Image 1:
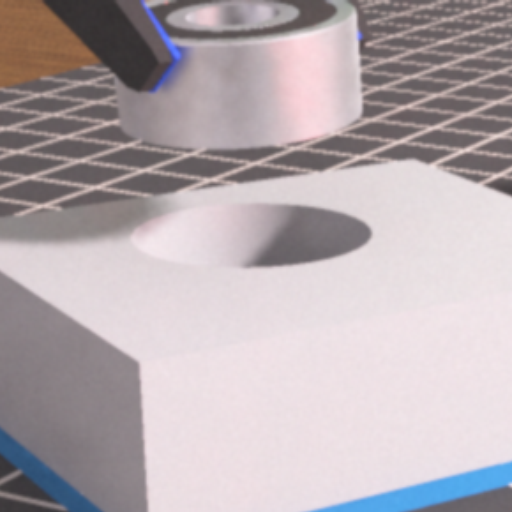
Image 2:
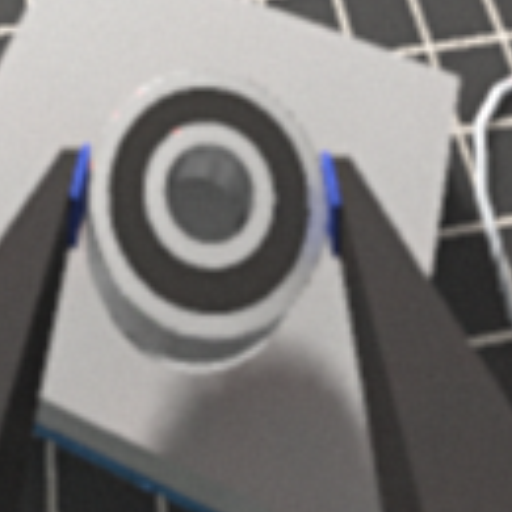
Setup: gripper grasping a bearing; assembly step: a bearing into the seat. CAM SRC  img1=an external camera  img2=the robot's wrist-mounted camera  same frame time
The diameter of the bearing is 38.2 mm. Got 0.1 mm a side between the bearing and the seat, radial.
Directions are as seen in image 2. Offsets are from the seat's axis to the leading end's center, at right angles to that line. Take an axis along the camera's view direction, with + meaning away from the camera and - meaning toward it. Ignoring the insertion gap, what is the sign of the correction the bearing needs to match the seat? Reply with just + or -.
+
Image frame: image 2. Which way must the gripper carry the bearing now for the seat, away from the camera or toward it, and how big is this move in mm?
Away from the camera, 3 mm.
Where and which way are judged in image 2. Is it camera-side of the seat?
Yes.
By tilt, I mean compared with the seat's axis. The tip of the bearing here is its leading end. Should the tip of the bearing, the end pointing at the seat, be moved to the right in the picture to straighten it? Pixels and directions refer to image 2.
Yes
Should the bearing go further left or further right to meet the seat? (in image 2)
right
